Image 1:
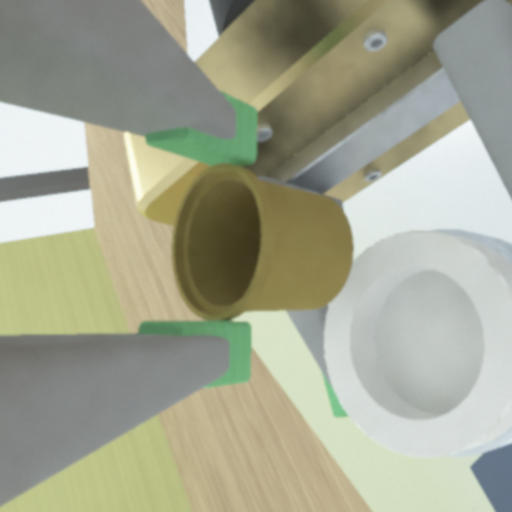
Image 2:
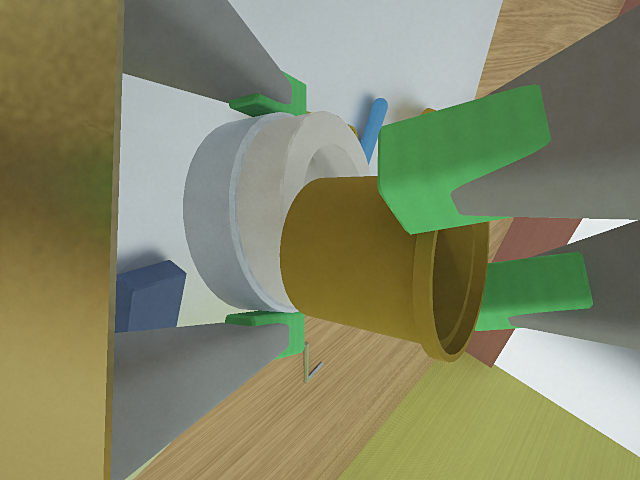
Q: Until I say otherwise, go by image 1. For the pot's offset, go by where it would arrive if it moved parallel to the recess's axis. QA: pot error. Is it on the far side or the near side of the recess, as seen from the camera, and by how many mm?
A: Far side, 18.2 mm

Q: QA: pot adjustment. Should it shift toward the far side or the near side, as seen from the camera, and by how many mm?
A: Near side, 18.2 mm

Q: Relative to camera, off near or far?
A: Far

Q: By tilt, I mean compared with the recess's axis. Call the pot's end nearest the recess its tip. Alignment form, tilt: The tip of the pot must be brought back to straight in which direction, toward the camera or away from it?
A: The tip must be brought back 7° away from the camera.

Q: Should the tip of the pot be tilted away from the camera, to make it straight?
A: Yes

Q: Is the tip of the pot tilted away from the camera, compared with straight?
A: No

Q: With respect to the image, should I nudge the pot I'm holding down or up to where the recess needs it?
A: down
